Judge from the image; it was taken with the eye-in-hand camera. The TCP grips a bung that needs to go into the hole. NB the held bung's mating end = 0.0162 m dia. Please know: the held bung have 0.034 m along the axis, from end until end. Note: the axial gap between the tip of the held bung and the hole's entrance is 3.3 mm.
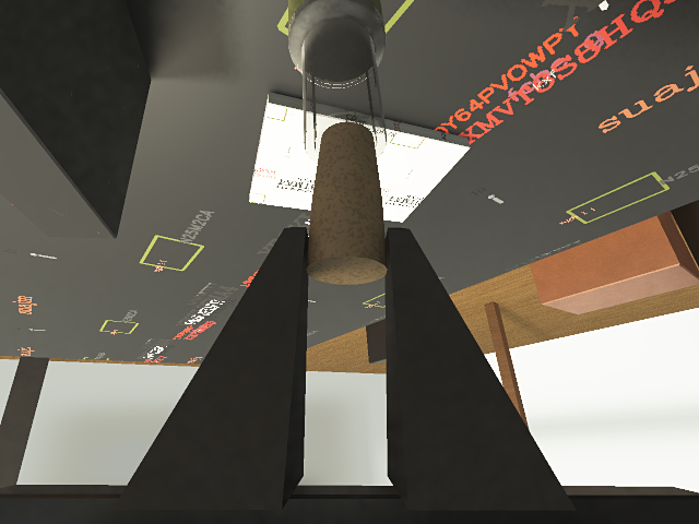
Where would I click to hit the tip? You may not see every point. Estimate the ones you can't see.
(347, 141)
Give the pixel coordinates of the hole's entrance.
(345, 145)
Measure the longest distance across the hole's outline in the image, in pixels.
63 px
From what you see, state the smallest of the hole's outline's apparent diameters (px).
44 px
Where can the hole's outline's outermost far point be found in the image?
(347, 165)
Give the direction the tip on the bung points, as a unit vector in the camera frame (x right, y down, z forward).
[0.00, -0.93, 0.37]
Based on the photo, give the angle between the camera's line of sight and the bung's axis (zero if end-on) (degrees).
50°
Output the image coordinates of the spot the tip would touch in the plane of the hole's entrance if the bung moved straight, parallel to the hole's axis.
(346, 130)
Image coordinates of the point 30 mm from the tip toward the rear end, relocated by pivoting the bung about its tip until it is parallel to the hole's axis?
(357, 249)
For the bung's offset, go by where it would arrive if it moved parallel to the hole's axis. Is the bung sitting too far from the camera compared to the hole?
No
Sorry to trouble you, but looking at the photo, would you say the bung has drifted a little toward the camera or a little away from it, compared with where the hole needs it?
toward
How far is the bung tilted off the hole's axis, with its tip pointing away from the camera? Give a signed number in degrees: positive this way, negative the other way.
-2
